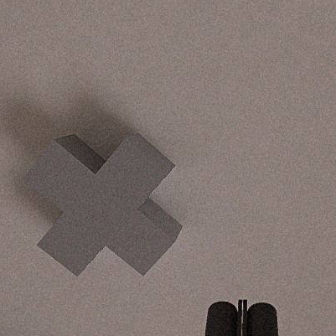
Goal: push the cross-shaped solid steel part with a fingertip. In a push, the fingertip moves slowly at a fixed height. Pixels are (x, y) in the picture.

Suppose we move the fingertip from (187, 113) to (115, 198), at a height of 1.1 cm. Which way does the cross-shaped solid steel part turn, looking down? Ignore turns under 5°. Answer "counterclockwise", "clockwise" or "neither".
neither
